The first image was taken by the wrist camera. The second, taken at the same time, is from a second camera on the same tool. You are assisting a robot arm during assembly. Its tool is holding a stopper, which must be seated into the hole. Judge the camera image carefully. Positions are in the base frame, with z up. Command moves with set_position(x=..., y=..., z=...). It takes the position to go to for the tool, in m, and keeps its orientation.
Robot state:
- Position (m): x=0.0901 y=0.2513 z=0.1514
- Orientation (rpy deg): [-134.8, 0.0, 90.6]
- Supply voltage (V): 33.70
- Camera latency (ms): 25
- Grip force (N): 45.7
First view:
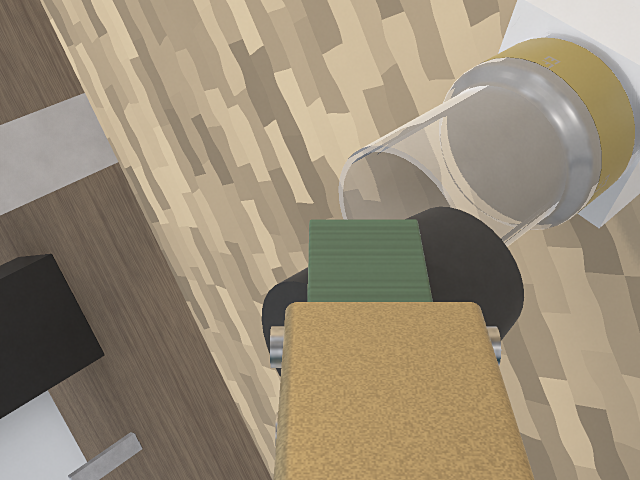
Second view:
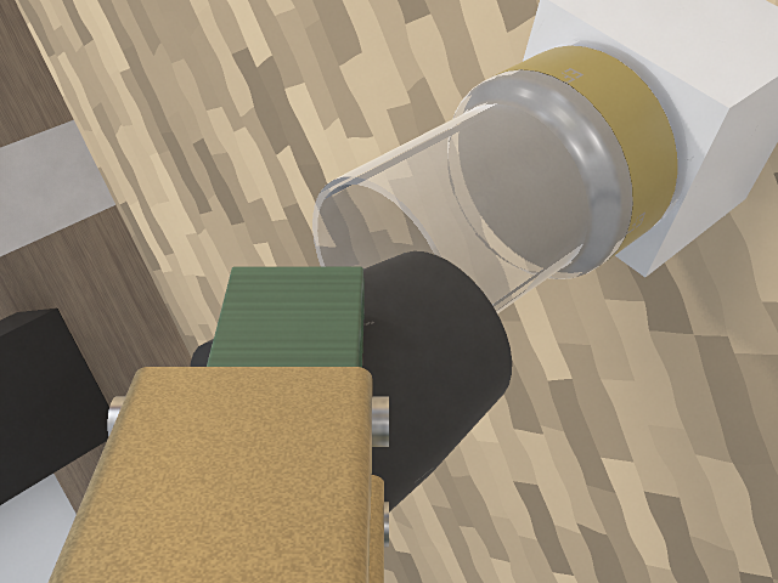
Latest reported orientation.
[-134.8, 0.0, 90.6]
